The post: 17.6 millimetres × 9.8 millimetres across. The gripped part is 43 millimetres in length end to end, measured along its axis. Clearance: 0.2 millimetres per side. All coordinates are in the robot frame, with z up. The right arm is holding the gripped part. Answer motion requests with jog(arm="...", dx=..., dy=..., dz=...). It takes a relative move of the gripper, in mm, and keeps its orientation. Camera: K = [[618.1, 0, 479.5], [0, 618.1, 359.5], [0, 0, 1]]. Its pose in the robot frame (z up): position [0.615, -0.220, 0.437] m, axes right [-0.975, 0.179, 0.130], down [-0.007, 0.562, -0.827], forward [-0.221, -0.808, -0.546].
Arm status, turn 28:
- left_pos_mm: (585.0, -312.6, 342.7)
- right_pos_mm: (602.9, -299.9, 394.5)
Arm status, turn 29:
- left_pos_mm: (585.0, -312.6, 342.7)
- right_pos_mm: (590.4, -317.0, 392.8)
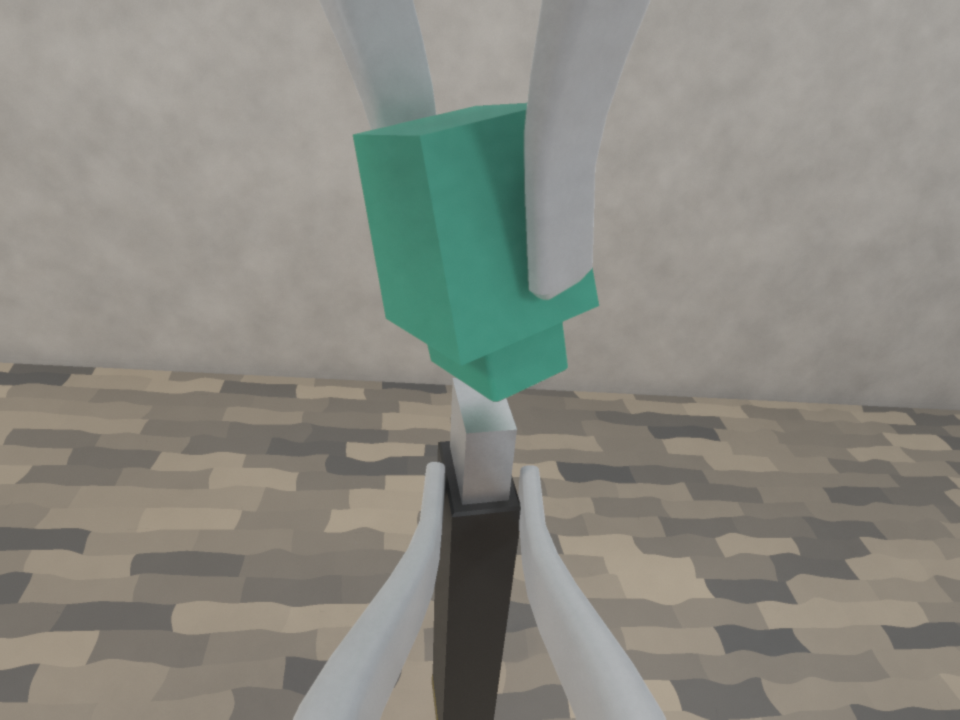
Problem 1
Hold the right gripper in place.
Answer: jog(arm="right", dx=0.0, dy=0.0, dz=0.0)
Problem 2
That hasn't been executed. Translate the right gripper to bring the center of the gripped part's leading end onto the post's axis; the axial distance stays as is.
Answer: jog(arm="right", dx=1.2, dy=-2.9, dz=-0.1)
